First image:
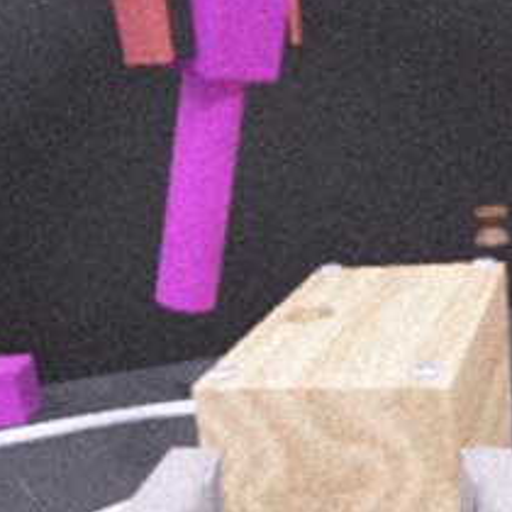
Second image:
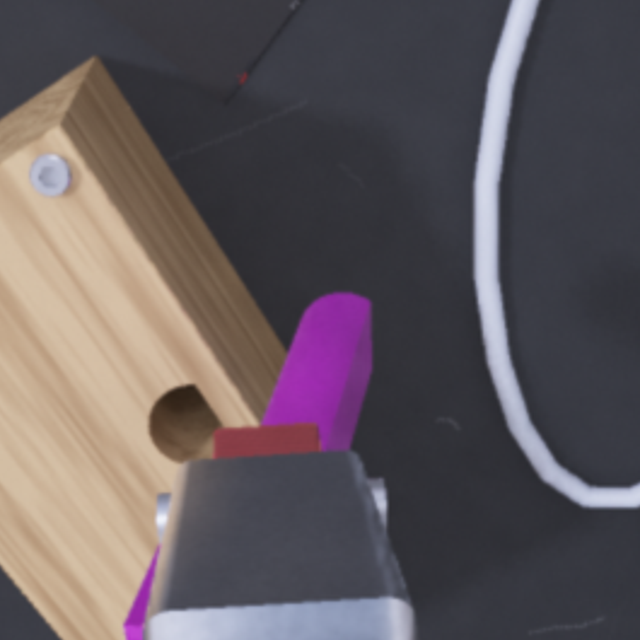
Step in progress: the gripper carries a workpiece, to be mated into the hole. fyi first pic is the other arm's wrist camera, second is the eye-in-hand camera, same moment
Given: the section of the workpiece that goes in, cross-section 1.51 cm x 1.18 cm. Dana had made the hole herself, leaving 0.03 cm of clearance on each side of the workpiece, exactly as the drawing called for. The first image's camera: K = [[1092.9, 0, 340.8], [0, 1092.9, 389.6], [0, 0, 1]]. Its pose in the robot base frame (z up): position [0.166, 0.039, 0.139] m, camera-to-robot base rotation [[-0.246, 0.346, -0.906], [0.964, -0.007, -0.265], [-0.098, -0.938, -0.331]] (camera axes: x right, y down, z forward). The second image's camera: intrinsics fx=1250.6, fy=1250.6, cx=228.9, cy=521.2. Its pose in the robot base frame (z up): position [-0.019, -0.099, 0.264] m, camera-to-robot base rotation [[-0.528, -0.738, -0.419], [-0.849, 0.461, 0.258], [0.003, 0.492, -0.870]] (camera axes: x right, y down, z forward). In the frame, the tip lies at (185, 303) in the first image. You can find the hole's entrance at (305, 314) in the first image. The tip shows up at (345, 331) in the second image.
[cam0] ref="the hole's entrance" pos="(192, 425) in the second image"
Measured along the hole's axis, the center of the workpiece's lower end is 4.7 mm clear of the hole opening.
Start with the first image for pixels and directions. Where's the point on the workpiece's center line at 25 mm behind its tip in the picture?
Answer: (197, 211)
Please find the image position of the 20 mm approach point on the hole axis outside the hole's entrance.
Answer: (297, 239)
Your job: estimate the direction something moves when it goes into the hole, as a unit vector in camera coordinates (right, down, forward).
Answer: [0.10, 0.94, 0.33]
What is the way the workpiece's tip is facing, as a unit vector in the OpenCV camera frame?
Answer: [-0.18, 0.91, 0.39]
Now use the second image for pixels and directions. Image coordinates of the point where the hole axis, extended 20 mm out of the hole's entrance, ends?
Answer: (189, 478)
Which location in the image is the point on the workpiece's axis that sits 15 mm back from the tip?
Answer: (330, 379)
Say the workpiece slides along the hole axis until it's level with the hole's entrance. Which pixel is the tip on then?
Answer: (343, 321)
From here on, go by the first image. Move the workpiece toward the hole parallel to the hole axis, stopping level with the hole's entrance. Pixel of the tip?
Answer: (187, 320)
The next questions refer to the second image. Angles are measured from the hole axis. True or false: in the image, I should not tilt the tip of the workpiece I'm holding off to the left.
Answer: False
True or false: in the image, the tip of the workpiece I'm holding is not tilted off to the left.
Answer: True
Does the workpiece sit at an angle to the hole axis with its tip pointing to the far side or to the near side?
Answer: Near side
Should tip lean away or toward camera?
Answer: away
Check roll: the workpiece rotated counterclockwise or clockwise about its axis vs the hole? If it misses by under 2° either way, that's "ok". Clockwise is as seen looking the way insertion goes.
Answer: Clockwise
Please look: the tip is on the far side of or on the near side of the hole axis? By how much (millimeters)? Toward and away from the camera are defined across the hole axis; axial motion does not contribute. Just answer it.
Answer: 17.0 mm to the near side
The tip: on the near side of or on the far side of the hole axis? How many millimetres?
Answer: 17.0 mm to the near side
